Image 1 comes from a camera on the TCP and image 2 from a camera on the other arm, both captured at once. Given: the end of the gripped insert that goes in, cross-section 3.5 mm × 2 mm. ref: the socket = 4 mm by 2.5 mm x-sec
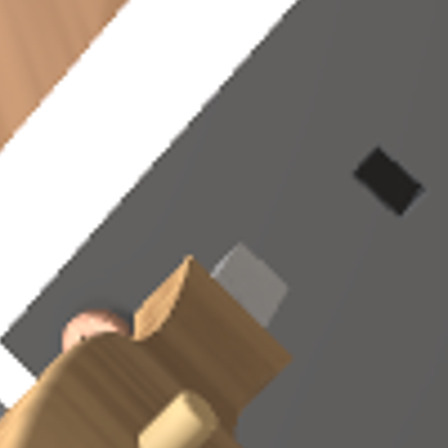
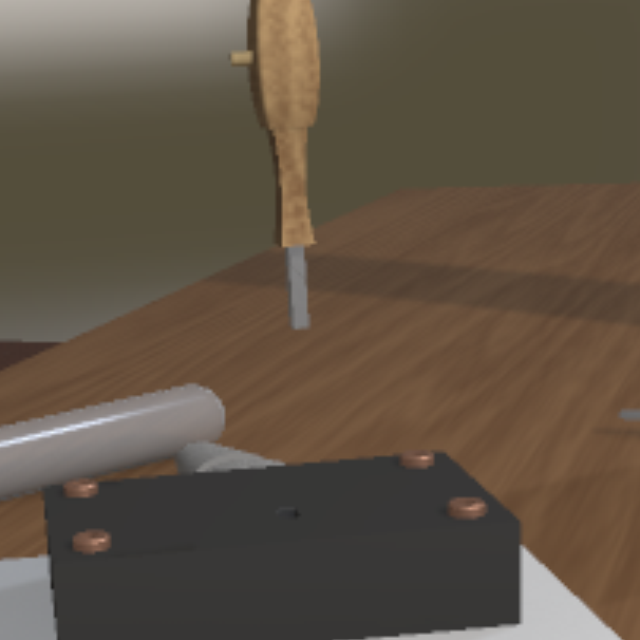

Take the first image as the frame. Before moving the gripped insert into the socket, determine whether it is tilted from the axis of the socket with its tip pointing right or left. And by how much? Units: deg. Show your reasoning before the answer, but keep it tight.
Tip at (253, 276)
20 mm back along its center line: (173, 396)
If it were straight, that would be at (158, 389)
The difference has a component of 15.5 px right
At about 21.7 px/mm, that's 15.5 / 21.7 = 0.7 mm
Its back end leans asin(0.7 / 20) = 2° that way, so its tip points left
Answer: left, 2°
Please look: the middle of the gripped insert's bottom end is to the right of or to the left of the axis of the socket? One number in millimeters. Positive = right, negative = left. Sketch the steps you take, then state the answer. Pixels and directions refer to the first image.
Tip at (253, 276), socket at (389, 182)
Gap along the axis ≈ 26.1 mm
Pushed straight in, it lands at (336, 176)
Its miss has a component of 53.0 px left
Scale that way ≈ 15.22 px/mm
Offset = 53.0 / 15.22 = 3.5 mm
Answer: -3.5
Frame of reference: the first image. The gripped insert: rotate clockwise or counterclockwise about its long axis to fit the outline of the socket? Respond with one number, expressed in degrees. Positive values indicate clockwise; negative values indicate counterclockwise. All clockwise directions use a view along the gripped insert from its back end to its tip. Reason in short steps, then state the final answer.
Across its tip, its midline runs from (229, 252) to (277, 299)
Matched to the socket, that would run from (228, 253) to (277, 299)
So it's rolled about 1° clockwise
Answer: -1
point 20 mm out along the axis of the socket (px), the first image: (336, 256)
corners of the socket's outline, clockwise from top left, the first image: (378, 148), (425, 190), (401, 217), (354, 174)
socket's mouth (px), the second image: (287, 513)
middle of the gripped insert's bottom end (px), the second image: (299, 326)
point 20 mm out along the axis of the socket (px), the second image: (281, 369)
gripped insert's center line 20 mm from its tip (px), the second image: (289, 172)
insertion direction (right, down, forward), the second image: [0.07, 0.97, 0.25]
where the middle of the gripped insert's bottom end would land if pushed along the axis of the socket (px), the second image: (307, 517)
